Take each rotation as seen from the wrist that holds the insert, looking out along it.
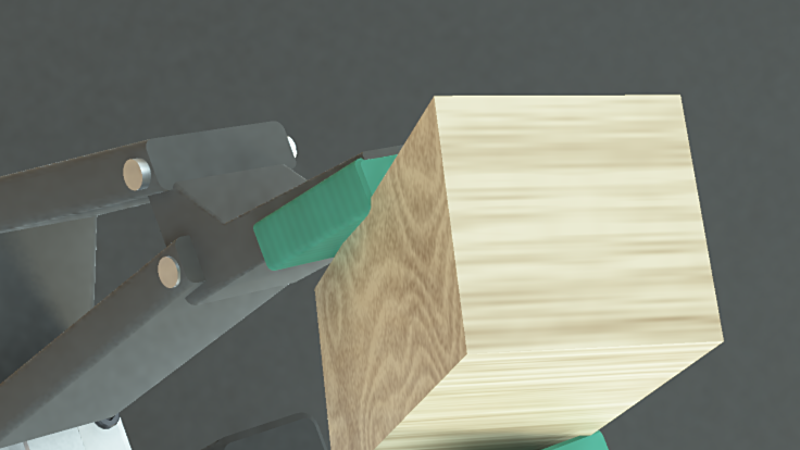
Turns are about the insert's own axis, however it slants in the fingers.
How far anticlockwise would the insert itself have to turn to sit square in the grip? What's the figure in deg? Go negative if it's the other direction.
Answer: -16
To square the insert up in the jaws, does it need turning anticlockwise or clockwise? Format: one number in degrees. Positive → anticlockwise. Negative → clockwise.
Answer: -16
